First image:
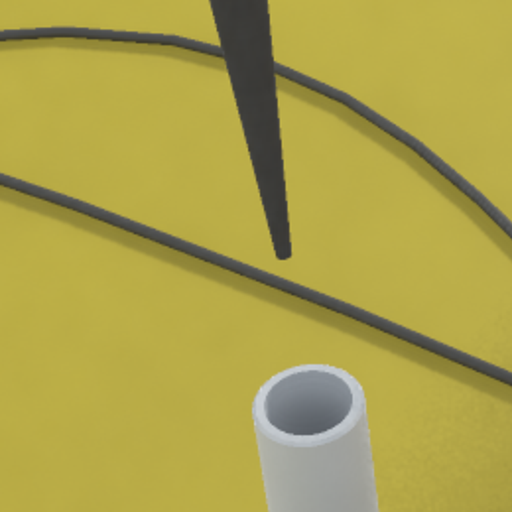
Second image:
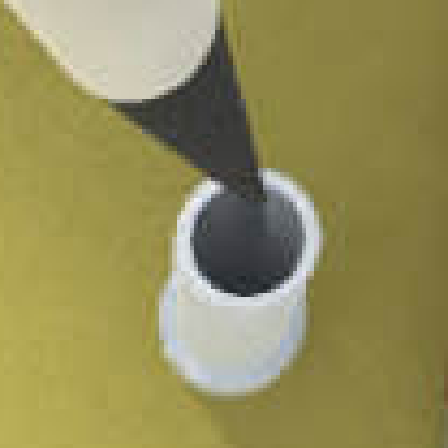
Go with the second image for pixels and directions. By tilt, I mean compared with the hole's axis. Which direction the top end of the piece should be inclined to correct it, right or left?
It should be inclined to the right.
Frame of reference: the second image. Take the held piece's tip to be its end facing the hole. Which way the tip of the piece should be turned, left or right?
It should be turned to the left.
